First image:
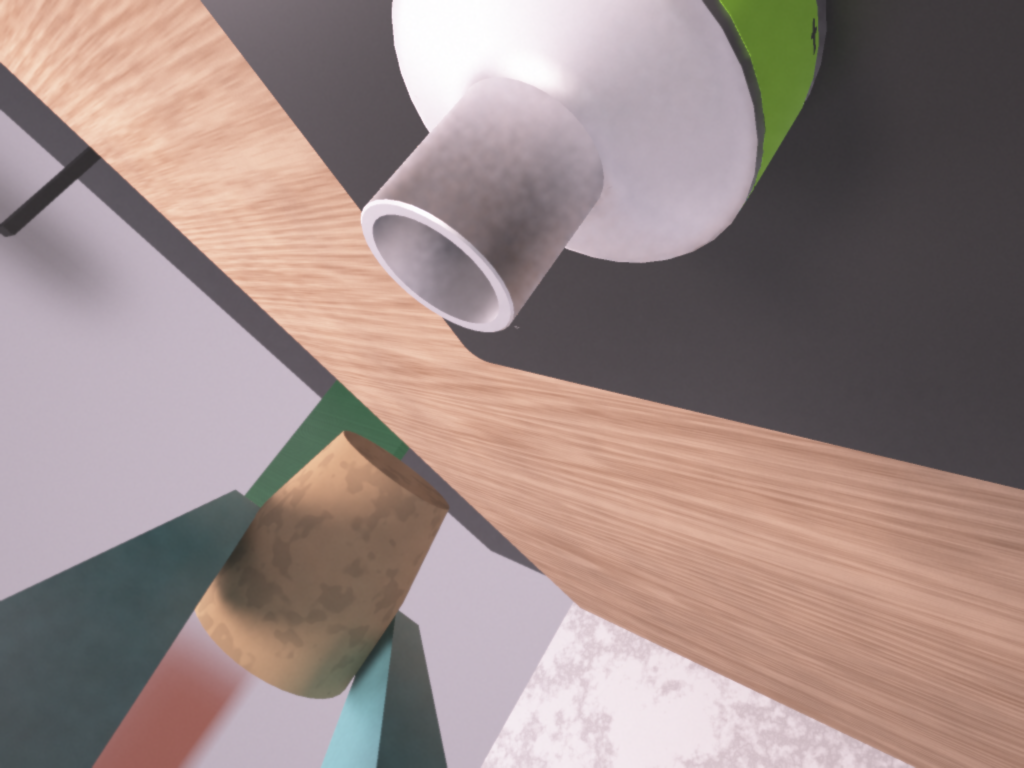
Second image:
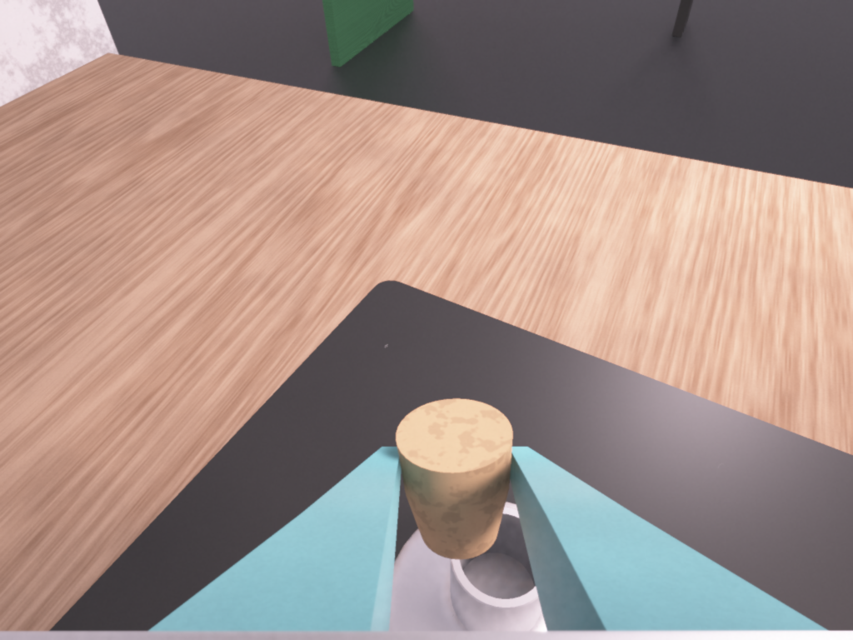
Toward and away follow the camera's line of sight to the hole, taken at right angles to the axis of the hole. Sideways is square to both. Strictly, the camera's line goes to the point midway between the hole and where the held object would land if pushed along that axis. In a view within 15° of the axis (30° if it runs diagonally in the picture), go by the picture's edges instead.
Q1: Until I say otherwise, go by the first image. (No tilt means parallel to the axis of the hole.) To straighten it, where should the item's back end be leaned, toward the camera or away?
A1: It should be leaned toward the camera.
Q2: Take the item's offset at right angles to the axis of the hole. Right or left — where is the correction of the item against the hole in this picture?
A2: Left
